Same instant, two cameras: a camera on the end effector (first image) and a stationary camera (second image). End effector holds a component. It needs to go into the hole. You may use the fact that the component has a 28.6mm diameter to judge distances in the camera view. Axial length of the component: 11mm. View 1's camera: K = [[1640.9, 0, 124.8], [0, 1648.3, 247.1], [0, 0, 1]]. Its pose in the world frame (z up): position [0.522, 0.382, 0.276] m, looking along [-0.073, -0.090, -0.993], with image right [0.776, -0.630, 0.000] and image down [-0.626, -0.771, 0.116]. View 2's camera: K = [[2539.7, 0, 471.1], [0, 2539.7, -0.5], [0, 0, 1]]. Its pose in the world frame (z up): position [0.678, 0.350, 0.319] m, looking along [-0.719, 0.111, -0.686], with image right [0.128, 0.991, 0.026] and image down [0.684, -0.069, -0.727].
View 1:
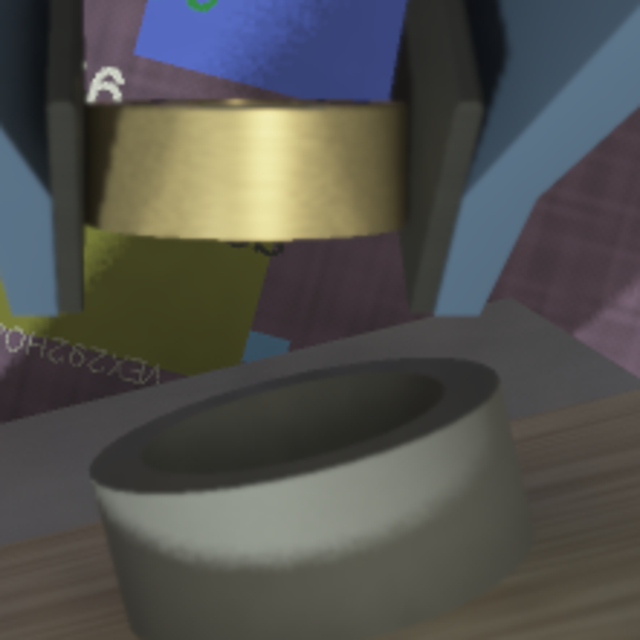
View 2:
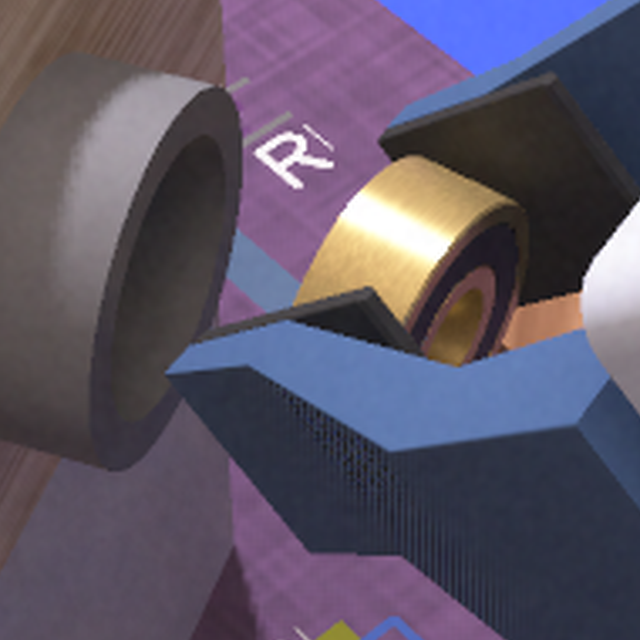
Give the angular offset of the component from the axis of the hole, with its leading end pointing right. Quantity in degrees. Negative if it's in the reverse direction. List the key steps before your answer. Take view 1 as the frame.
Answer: Leading end at [243, 222]
10 mm back along its center line: [244, 109]
If it were straight, that would be at [216, 112]
The difference has a component of 27.5 px right
At about 11.32 px/mm, that's 27.5 / 11.32 = 2.4 mm
Its rear end leans asin(2.4 / 10) = 14° that way, so its leading end points left
So: -14
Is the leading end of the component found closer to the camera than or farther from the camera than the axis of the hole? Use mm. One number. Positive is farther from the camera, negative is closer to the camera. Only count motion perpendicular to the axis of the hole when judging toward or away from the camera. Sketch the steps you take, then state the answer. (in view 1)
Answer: View 1: leading end at [243, 222], hole at [290, 420]
View 2: leading end at [359, 292], hole at [170, 278]
Let g be the gap along the axis, d the offset away from view 1's camera, and s the offset to the right in view 1
s ≈ 0.1 mm
In view 1 it looks 18.0 mm out along the axis: 0.97 g + 0.24 d = 18.0
In view 2 it looks -3.3 mm across the axis (down is positive): 0.64 d + 0.76 s = -3.3
Solving: g = 19.9 mm, d = -5.3 mm
So: -5.3
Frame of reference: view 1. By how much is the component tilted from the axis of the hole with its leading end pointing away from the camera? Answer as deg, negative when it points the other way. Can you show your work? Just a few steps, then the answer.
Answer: If it were straight, the component would be seen about 83° from end-on
It's seen about 84° from end-on
Its rear end leans 84 - 83 = 1° farther from the camera, so its leading end points closer to the camera
So: -1
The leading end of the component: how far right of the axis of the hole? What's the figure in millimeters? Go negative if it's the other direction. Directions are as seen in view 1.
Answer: 0.1
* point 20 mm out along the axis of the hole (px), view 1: [240, 213]
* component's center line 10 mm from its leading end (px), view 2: [447, 337]
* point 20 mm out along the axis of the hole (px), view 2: [361, 329]
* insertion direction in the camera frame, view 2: [-0.95, -0.23, 0.20]
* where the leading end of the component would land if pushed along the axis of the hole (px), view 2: [168, 242]
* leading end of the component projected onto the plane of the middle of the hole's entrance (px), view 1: [294, 433]
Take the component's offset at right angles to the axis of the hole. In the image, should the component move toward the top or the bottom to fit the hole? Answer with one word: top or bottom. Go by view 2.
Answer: bottom
